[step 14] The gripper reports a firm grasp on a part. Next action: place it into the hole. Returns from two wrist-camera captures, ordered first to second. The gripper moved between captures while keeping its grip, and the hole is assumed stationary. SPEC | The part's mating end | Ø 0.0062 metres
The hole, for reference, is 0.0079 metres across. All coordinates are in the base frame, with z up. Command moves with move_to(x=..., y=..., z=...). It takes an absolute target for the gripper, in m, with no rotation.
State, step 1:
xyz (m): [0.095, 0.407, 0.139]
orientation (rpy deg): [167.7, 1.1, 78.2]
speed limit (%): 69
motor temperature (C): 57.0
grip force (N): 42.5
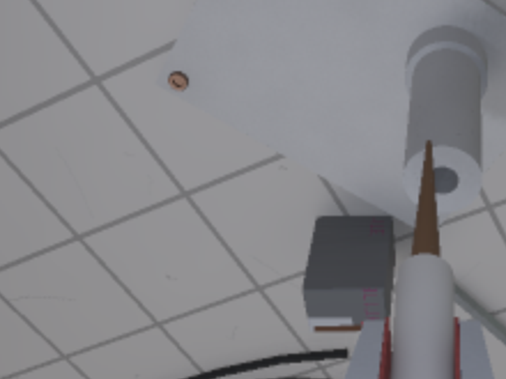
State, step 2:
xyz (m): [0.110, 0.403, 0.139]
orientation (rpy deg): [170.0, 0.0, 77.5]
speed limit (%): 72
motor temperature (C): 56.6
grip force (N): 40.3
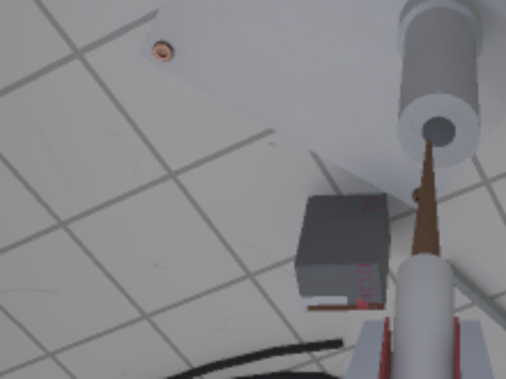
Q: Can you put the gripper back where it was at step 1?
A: move_to(x=0.095, y=0.407, z=0.139)
